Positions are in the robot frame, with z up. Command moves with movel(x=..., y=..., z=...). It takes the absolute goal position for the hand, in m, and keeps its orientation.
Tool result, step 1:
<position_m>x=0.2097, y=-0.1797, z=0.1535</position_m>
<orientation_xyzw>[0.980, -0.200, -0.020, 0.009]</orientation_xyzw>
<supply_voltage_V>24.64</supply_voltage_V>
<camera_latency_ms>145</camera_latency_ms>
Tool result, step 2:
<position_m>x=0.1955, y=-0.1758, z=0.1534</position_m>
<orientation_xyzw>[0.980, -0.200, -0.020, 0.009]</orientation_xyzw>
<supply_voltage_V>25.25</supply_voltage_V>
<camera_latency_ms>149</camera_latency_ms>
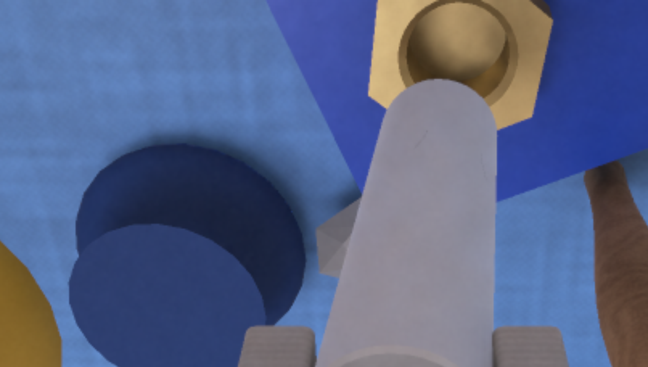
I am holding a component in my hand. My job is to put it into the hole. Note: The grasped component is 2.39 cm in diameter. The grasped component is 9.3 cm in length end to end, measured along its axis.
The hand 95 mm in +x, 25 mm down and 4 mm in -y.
movel(x=0.2905, y=-0.1798, z=0.1284)

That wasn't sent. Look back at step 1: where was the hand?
x=0.2097, y=-0.1797, z=0.1535
